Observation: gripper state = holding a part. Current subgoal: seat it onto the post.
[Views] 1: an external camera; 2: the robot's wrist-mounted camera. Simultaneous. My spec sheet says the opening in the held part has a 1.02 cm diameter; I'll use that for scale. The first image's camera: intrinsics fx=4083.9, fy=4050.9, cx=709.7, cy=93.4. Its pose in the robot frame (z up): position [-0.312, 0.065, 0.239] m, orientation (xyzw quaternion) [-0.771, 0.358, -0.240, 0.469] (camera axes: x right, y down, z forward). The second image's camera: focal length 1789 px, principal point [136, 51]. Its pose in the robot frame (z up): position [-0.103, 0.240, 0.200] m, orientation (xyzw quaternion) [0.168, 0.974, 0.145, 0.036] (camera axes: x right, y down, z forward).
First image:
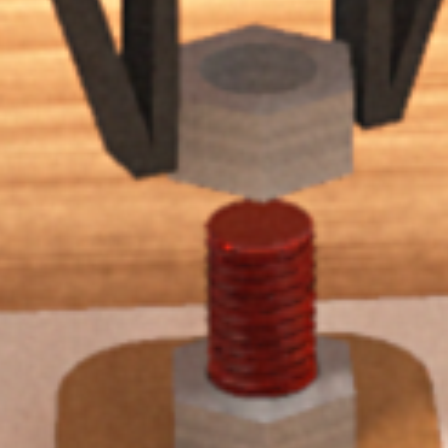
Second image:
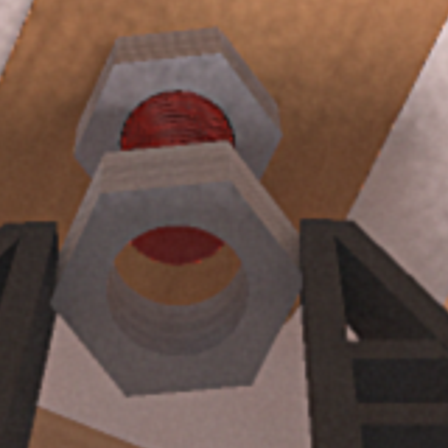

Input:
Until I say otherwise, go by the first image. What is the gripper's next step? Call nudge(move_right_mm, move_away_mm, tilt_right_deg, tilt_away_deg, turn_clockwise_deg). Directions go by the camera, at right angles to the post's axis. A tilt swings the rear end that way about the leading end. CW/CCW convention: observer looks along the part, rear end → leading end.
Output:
nudge(0.0, 0.1, 0, 0, 0)
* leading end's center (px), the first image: [259, 154]
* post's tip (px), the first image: [259, 221]
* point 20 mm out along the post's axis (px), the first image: [256, 19]
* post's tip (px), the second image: [177, 211]
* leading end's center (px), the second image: [177, 244]
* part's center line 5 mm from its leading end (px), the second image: [177, 271]
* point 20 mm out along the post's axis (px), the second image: [177, 321]
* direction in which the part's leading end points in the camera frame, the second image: [0.02, -0.29, 0.96]
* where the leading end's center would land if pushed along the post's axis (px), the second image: [177, 210]
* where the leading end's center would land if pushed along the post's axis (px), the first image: [260, 221]
